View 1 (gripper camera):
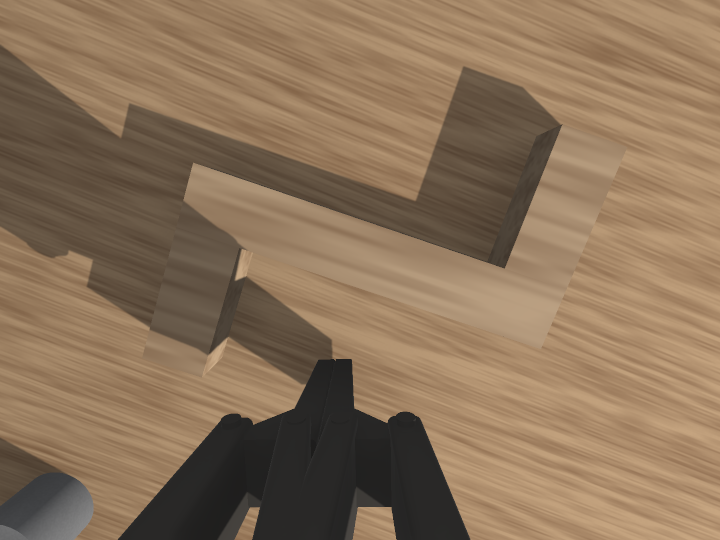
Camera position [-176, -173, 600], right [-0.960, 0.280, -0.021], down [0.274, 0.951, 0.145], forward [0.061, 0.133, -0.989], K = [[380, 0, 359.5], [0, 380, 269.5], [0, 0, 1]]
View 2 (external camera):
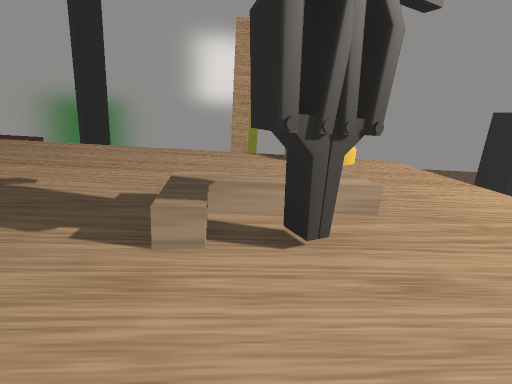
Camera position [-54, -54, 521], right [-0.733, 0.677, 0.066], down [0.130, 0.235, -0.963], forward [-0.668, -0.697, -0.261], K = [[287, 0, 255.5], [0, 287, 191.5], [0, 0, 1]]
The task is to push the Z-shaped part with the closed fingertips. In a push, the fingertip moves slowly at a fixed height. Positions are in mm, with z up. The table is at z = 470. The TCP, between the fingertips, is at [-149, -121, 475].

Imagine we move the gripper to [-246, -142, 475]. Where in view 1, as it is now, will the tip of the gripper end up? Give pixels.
[603, 246]

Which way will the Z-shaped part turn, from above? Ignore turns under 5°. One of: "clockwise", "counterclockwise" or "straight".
counterclockwise

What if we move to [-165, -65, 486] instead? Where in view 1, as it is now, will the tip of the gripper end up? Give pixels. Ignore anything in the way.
[426, 535]

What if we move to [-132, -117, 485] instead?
[288, 419]

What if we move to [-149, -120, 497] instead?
[329, 416]

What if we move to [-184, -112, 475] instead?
[440, 378]
